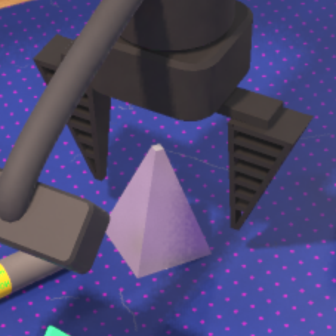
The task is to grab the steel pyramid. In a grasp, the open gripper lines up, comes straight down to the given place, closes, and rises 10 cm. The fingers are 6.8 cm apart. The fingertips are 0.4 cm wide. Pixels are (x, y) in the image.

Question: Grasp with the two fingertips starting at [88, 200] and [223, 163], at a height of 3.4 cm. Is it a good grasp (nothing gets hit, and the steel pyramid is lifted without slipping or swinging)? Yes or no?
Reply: Yes
